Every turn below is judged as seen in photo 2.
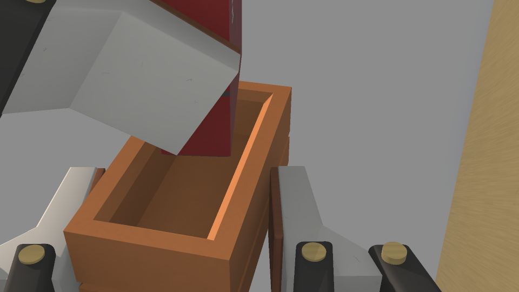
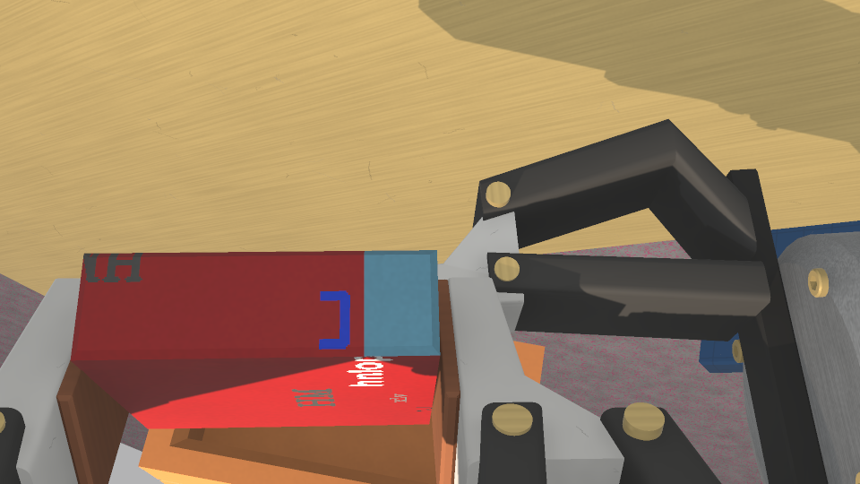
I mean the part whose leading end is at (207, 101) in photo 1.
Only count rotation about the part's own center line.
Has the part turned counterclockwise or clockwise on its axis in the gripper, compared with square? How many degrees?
0°
